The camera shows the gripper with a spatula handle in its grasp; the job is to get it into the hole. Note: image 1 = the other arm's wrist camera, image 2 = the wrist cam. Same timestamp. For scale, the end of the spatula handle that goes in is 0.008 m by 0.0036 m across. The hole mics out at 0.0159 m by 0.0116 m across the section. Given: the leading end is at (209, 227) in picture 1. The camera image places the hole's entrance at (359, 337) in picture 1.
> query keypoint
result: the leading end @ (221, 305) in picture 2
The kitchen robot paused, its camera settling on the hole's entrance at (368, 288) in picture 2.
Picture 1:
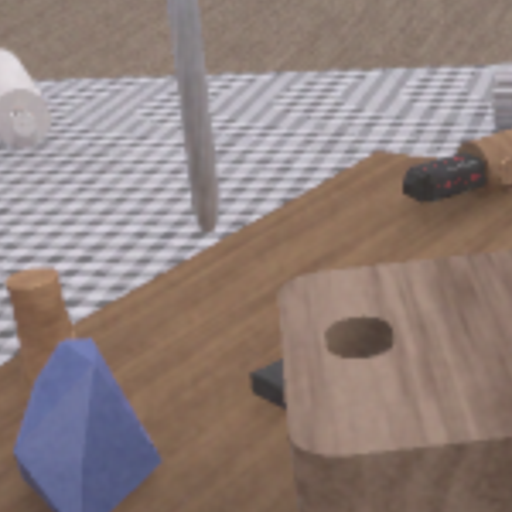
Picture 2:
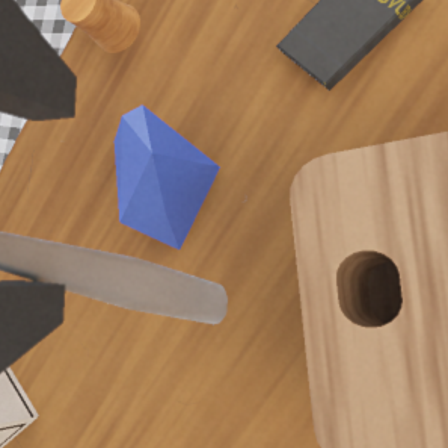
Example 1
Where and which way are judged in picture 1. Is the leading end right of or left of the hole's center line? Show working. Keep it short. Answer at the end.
Leading end at (209, 227), hole at (359, 337)
Gap along the axis ≈ 23.2 mm
Pushed straight in, it lands at (229, 358)
Its miss has a component of 131.6 px left
Scale that way ≈ 5.94 px/mm
Offset = 131.6 / 5.94 = 22.2 mm
Final answer: left
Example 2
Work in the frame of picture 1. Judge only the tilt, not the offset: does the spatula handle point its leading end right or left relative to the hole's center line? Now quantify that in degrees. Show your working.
Leading end at (209, 227)
30 mm back along its center line: (185, 28)
If it were straight, that would be at (179, 31)
The difference has a component of 6.4 px right
At about 6.9 px/mm, that's 6.4 / 6.9 = 0.9 mm
Its back end leans asin(0.9 / 30) = 2° that way, so its leading end points left
Final answer: left, 2 deg
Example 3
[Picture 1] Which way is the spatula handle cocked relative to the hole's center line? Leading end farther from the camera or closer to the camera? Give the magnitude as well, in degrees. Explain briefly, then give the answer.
If it were straight, the spatula handle would be seen about 70° from end-on
It's seen about 73° from end-on
Its back end leans 73 - 70 = 3° farther from the camera, so its leading end points closer to the camera
Final answer: closer, 3 deg
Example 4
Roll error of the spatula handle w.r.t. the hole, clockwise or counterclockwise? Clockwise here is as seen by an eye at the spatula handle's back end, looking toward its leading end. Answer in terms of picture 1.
clockwise
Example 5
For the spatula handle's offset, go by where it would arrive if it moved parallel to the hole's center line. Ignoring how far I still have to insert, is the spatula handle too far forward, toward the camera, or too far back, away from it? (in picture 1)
It's too far forward.
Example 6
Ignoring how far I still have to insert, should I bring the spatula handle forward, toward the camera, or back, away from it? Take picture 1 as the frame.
I should bring it back.
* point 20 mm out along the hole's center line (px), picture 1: (349, 225)
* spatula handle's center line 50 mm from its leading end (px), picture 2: (104, 276)
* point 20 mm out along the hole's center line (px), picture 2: (347, 285)
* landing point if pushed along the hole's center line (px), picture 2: (258, 307)
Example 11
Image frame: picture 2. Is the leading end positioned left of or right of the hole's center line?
left
